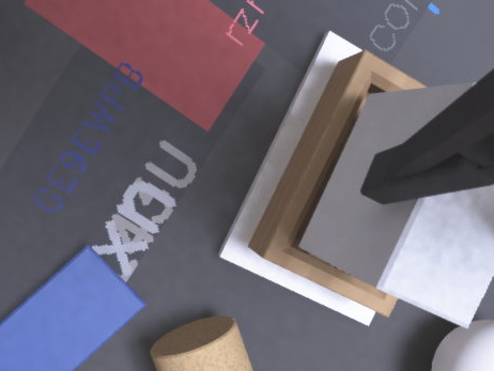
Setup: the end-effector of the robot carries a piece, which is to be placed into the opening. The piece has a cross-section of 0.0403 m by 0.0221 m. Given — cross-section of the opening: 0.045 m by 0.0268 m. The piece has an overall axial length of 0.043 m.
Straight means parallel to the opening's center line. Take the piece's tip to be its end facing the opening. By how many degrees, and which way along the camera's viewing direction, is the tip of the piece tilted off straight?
4.4° toward the camera
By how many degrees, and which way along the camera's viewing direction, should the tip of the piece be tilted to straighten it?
4.4° away from the camera
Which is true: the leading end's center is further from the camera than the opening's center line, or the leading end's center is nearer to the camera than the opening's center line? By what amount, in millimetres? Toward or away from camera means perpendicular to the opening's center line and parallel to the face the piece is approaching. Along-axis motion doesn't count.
nearer, 2.9 mm
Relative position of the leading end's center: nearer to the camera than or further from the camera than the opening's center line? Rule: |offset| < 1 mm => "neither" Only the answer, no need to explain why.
nearer
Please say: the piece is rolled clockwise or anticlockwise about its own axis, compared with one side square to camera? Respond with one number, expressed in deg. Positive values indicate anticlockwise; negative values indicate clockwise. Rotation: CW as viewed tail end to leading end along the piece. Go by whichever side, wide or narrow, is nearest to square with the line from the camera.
-13.5
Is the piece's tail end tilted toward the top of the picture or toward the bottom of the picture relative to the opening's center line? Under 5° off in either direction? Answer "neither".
neither
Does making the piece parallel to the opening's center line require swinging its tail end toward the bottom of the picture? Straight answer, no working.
no
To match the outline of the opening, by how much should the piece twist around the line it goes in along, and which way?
Clockwise, 1.6°.
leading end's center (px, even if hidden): (368, 189)
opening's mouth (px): (377, 189)
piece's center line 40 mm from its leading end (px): (464, 209)
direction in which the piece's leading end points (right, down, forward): [-0.27, -0.20, 0.94]
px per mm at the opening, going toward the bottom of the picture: 4.0
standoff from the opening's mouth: 1.1 mm
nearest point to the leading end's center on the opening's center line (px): (379, 189)
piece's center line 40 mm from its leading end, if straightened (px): (451, 201)
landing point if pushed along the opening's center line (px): (367, 189)
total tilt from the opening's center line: 4.7°
